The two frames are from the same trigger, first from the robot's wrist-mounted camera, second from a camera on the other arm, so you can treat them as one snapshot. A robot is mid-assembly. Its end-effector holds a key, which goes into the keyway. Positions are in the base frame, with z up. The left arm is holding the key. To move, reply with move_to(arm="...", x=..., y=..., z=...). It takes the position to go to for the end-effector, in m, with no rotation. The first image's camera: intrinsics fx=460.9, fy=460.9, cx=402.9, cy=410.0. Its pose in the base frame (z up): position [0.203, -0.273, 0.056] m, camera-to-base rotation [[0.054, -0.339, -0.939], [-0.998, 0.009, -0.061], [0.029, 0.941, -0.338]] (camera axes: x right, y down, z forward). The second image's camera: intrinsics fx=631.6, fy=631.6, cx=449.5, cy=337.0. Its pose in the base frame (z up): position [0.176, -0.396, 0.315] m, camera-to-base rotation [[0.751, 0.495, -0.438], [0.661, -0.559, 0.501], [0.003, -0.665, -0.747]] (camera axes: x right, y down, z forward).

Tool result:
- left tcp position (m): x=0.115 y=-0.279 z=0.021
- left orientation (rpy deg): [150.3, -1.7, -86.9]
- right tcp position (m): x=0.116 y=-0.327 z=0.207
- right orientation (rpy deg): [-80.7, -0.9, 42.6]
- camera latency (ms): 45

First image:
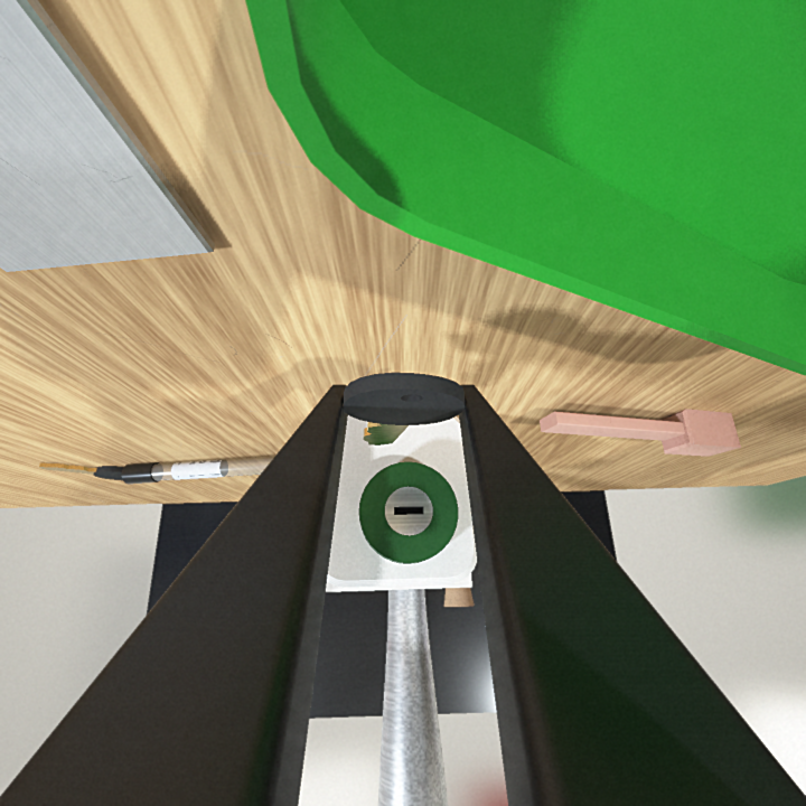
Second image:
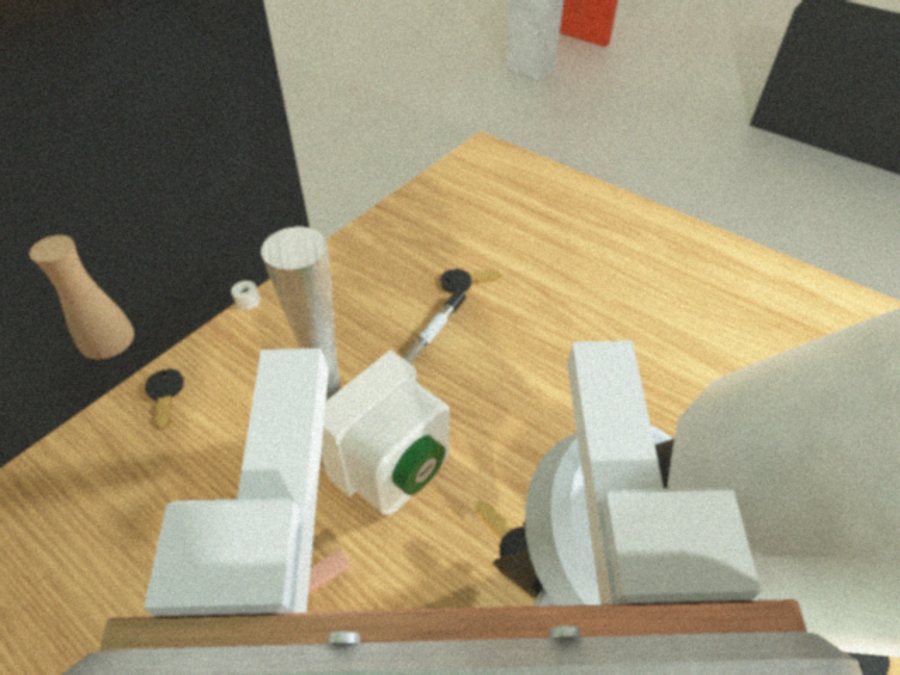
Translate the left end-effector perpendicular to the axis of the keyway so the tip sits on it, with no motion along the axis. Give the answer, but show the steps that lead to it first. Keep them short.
Now at x=0.115 y=-0.279 z=0.021
Move by x=0.000 y=-0.010 z=0.014
x: 0.115 + 0.000 = 0.115
y: -0.279 - 0.010 = -0.289
z: 0.021 + 0.014 = 0.035
=> move_to(arm="left", x=0.115, y=-0.289, z=0.035)
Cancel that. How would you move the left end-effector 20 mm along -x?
move_to(arm="left", x=0.095, y=-0.279, z=0.021)
